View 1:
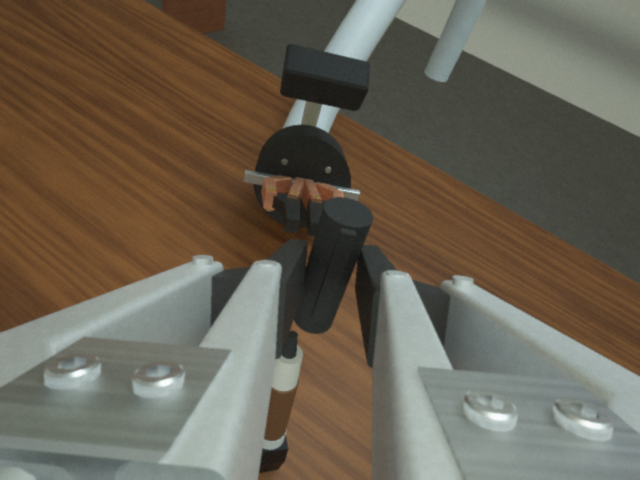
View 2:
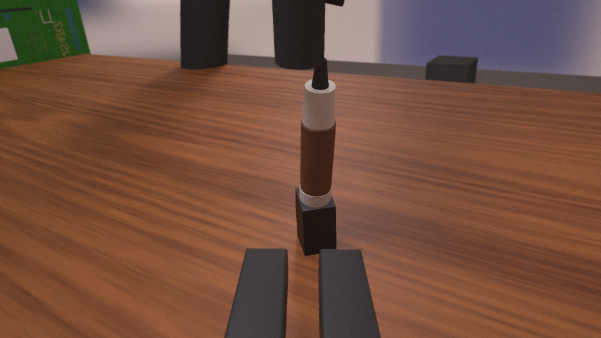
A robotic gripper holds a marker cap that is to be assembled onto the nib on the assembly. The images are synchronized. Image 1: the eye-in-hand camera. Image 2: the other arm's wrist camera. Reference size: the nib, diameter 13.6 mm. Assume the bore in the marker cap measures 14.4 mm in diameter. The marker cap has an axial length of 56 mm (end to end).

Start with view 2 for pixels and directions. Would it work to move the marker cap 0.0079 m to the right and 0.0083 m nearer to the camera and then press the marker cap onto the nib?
Not yet. That move goes the wrong way. Swing the marker cap's rear end 7° nearer to the camera, pivoting on its leading end. Shift the marker cap 0.0079 m to the right and 0.0083 m further from the camera. Then guide it straight on.
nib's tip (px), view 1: (292, 334)
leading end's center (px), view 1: (312, 317)
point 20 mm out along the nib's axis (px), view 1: (301, 297)
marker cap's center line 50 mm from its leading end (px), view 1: (343, 225)
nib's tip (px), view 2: (321, 59)
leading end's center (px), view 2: (299, 61)
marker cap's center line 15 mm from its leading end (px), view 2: (298, 17)
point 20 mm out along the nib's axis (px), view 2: (323, 5)
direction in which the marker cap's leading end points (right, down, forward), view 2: [0.02, 0.84, 0.55]
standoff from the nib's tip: 0.0029 m
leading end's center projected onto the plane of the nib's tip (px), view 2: (299, 69)
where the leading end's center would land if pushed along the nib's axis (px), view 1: (311, 322)
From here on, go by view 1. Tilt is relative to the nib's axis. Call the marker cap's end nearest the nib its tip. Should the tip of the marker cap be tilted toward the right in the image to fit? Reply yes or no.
yes
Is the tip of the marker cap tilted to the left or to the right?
The tip is tilted to the left.
